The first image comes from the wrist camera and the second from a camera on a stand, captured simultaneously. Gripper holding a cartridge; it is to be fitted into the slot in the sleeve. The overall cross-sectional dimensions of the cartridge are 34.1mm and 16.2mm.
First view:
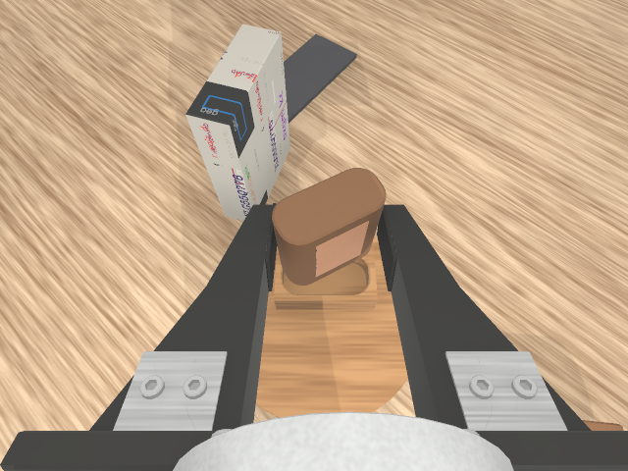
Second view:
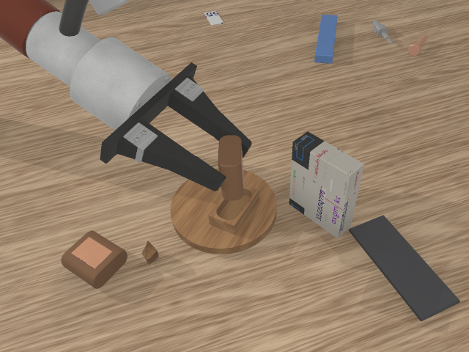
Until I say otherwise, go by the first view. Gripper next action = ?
Twist the cartridge 28 deg clockwise, as seen from its tail end. Then slide it straight in.
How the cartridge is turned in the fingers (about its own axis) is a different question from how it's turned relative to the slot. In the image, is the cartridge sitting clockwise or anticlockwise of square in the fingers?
anticlockwise
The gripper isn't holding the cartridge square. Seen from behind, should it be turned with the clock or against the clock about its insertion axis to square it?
It should be turned with the clock.
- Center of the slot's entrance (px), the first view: (325, 273)
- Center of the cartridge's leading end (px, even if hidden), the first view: (326, 252)
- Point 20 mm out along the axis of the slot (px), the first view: (326, 252)
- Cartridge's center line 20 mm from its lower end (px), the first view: (328, 227)
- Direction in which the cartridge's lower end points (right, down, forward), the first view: [0.00, 0.44, 0.90]
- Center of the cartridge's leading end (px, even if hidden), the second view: (233, 184)
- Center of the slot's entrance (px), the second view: (234, 202)
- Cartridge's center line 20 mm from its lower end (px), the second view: (231, 165)
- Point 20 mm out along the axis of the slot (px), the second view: (233, 185)
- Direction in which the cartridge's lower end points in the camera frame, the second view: [0.07, 0.71, 0.70]
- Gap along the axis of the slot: 20.3 mm
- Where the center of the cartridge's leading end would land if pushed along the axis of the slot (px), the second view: (234, 202)
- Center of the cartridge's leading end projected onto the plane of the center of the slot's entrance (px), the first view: (325, 273)
